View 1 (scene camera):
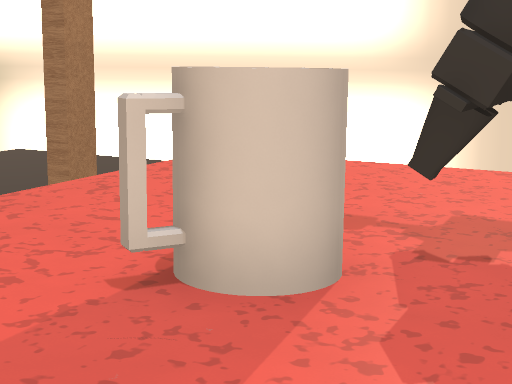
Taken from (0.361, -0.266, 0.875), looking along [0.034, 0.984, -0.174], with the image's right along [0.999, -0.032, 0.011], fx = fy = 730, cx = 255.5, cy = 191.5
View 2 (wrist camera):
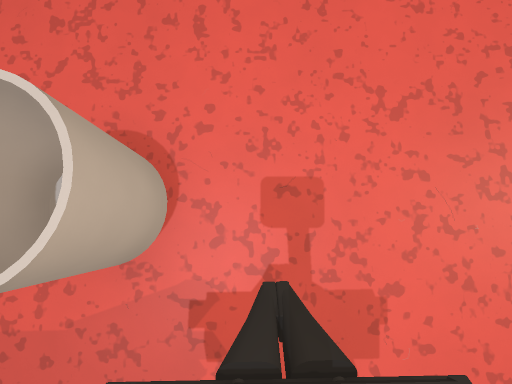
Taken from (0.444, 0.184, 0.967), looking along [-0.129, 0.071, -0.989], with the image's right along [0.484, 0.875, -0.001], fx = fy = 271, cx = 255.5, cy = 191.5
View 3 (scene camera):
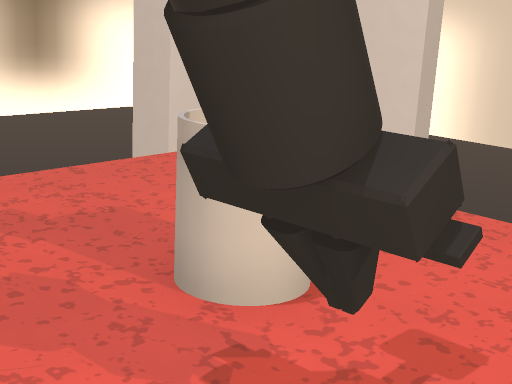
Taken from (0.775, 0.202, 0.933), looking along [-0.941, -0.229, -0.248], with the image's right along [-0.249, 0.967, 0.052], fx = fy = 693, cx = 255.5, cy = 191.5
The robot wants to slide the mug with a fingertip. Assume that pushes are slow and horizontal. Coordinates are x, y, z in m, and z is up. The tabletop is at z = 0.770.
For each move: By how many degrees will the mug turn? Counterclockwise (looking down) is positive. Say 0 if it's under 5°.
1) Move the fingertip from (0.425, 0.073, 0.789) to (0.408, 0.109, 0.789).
25
